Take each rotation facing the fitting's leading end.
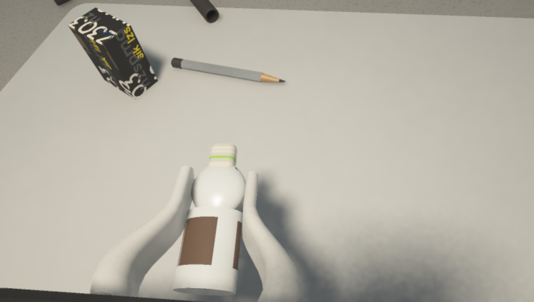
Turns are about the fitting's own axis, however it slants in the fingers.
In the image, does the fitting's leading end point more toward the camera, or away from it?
Away
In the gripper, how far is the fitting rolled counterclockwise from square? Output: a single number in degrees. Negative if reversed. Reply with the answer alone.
-9
